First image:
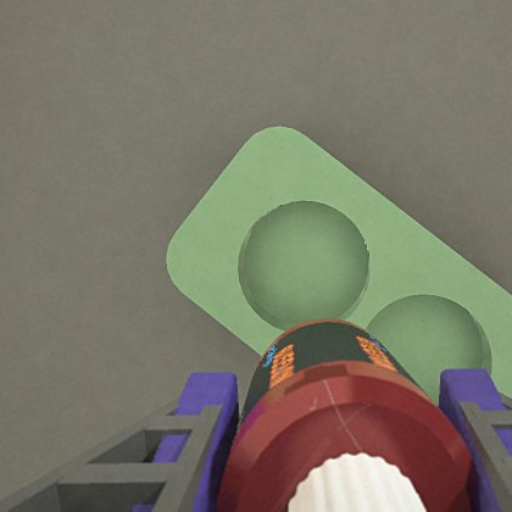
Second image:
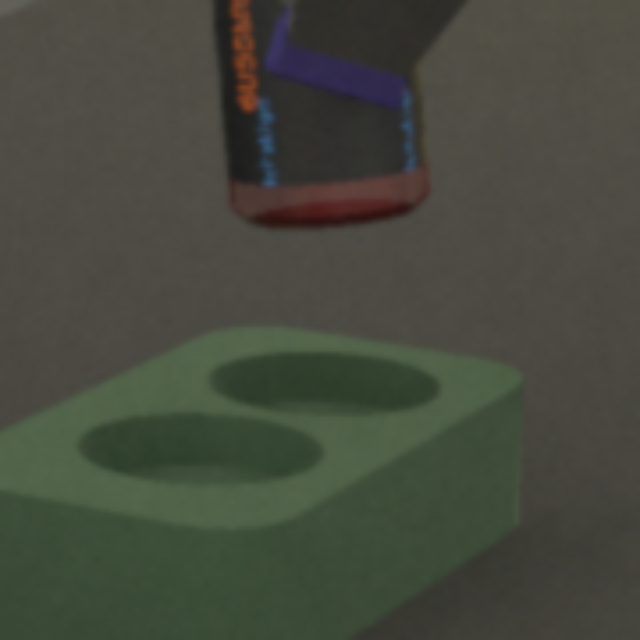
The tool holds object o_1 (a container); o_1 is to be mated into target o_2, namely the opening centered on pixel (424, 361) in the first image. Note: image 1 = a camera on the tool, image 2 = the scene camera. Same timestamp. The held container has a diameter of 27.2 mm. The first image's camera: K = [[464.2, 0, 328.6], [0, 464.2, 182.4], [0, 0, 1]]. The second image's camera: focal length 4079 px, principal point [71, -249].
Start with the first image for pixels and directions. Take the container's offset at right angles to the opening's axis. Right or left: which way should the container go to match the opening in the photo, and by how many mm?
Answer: Right, 22.0 mm
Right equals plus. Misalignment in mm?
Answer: -22.0 mm
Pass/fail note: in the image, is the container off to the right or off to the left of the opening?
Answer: Off to the left
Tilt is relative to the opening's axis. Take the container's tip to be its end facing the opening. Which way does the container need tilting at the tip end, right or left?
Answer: Right
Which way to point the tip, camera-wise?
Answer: Toward the camera.
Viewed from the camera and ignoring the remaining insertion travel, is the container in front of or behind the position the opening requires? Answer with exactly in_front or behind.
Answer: in_front
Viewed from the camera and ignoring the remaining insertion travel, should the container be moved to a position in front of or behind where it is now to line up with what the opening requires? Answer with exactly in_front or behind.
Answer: behind
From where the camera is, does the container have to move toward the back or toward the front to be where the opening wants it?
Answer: back
